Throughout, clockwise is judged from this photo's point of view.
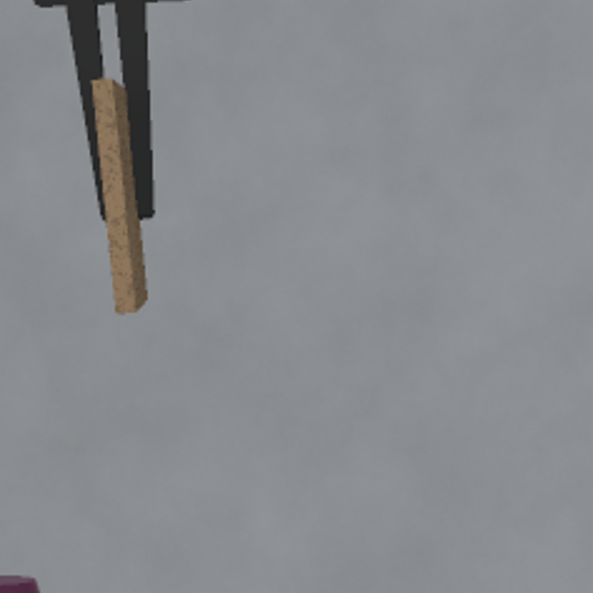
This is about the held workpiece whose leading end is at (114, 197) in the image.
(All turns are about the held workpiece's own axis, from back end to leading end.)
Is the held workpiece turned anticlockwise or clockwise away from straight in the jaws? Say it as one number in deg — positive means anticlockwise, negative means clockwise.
-1.3
